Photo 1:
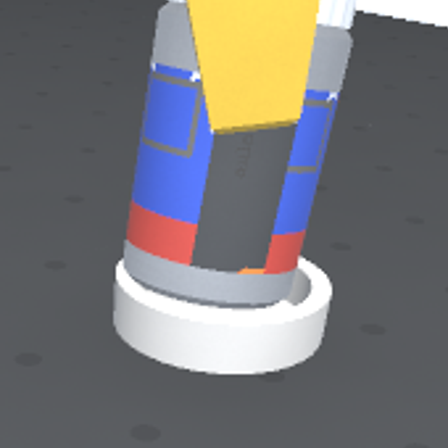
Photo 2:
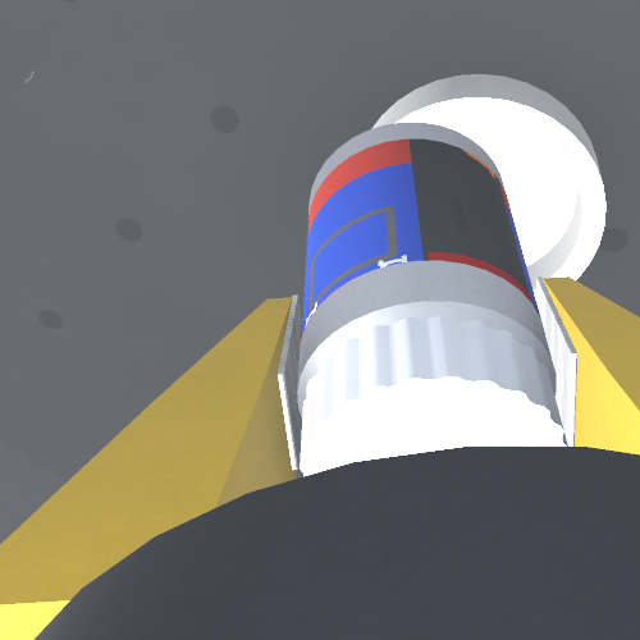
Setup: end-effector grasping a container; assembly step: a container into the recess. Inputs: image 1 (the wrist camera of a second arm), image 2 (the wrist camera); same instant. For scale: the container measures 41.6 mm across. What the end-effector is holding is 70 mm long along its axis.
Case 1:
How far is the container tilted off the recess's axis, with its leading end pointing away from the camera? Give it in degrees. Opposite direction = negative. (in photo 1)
-8
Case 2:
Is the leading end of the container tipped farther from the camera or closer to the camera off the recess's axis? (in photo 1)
Closer
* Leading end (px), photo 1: (204, 284)
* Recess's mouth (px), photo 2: (473, 219)
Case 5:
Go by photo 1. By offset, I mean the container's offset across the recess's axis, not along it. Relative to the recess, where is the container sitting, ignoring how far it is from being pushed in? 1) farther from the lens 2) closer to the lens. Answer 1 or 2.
2
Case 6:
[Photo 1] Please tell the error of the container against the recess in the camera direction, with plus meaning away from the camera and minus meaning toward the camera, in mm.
-14.6 mm
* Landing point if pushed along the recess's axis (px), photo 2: (408, 196)
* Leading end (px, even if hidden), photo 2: (406, 205)
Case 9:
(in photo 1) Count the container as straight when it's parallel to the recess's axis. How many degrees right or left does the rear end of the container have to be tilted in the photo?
4° left.
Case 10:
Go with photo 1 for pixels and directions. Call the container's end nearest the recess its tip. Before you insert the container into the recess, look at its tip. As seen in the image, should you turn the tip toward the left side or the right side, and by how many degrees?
The right side, 4 degrees
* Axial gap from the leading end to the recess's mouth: 3.8 mm
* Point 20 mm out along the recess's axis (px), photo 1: (232, 199)
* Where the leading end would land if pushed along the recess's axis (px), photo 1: (203, 298)
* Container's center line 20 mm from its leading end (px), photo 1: (221, 199)
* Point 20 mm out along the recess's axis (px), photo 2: (471, 270)
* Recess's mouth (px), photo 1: (222, 277)
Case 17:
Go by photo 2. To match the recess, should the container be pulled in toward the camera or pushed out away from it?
Pushed out
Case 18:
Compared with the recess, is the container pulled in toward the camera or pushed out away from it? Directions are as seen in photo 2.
Pulled in
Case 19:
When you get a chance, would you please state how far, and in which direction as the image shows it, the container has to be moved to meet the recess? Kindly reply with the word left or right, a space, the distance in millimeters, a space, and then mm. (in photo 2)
right 14.7 mm
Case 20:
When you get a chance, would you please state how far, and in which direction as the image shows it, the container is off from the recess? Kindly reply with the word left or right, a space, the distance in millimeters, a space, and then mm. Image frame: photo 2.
left 14.7 mm
